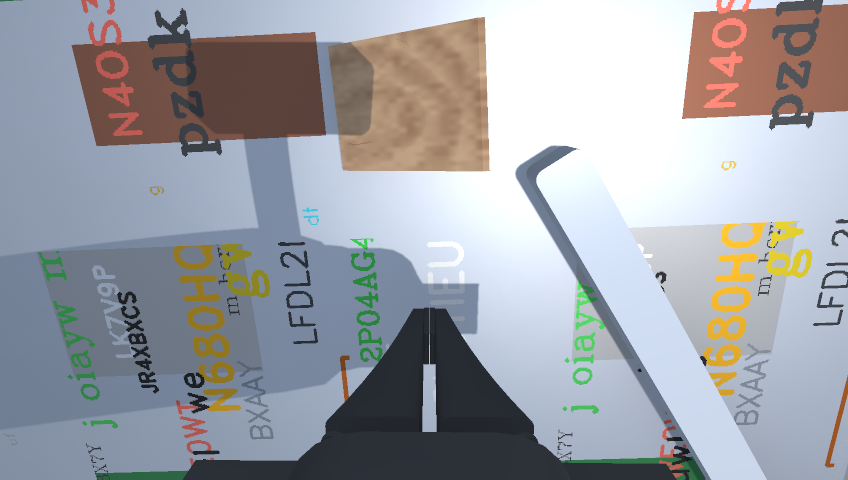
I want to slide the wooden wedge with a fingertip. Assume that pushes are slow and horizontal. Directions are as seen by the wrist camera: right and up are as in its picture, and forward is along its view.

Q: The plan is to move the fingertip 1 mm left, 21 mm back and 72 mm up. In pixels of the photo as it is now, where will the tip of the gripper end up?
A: (426, 114)

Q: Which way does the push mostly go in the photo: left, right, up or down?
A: up

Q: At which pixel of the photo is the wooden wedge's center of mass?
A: (425, 103)

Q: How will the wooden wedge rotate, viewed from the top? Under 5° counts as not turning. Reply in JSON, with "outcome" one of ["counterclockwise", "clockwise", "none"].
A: {"outcome": "none"}
